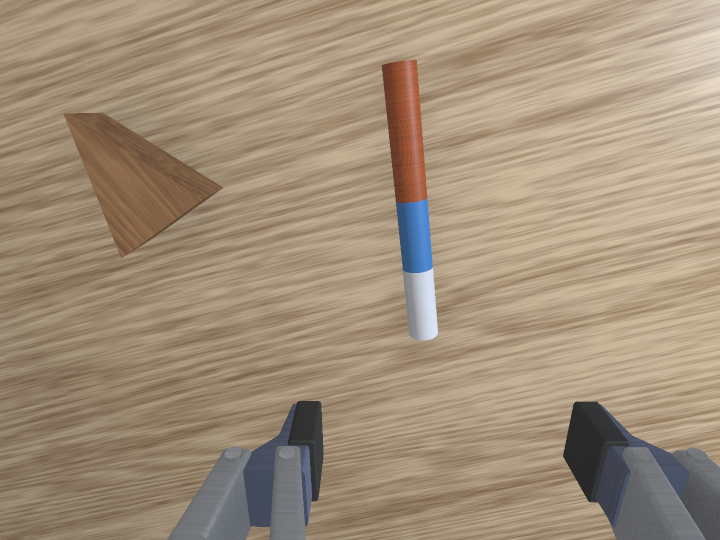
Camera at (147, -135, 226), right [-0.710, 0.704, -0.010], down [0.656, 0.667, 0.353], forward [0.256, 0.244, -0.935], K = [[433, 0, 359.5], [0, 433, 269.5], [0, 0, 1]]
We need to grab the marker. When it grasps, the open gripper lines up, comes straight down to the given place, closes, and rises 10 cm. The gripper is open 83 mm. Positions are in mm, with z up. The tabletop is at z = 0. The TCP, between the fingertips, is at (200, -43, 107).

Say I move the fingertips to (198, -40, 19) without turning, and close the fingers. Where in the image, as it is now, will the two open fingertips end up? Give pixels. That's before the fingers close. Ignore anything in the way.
(345, 315) and (501, 315)

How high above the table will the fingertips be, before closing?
19 mm

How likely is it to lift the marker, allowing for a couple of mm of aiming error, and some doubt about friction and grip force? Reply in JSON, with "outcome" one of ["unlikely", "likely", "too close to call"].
{"outcome": "unlikely"}

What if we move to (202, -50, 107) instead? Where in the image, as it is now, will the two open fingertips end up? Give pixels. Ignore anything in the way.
(302, 422) and (549, 422)

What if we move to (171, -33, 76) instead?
(397, 349) and (607, 349)
